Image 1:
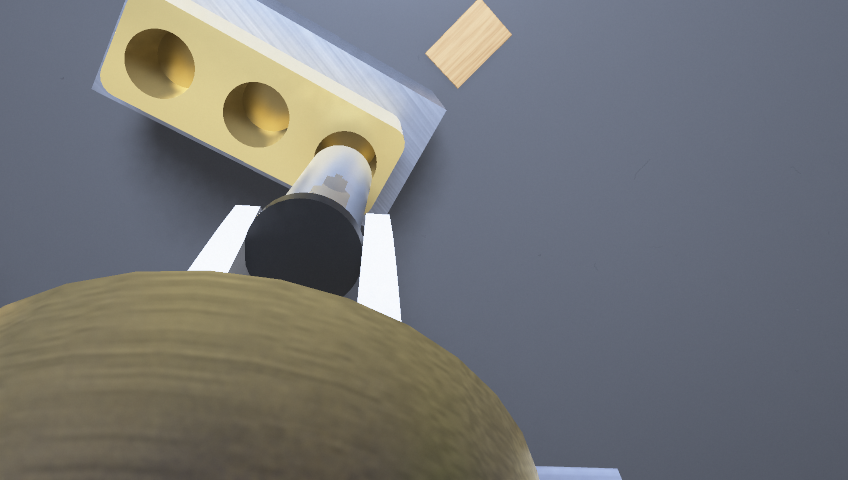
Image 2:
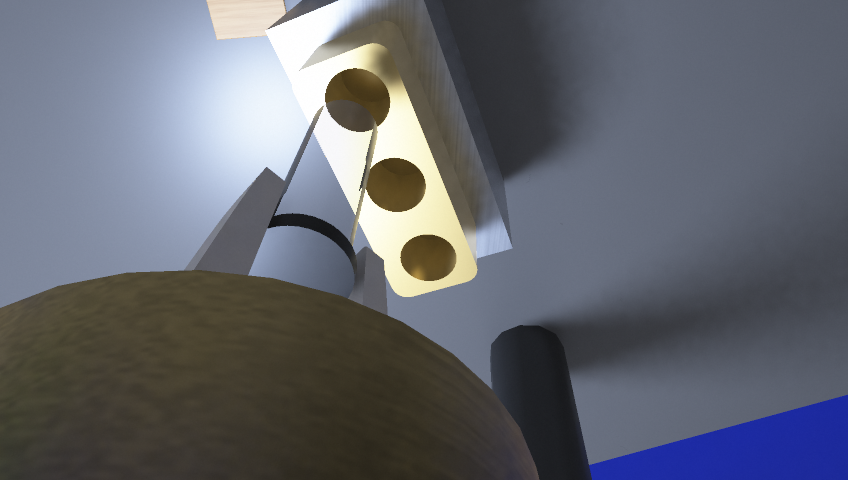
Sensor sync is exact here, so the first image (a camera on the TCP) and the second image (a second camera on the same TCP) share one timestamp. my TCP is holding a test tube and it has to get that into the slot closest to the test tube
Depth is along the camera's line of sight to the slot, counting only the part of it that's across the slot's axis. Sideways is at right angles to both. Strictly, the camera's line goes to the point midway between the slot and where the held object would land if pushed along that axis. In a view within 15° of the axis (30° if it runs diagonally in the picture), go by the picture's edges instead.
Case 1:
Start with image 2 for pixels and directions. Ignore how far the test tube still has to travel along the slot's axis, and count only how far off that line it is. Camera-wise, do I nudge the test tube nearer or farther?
nearer
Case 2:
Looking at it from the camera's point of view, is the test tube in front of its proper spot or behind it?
behind
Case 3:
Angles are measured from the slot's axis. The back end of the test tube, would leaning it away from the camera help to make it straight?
No
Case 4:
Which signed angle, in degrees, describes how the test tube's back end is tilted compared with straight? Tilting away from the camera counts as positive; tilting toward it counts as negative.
+2°
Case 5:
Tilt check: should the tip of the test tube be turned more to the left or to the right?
right
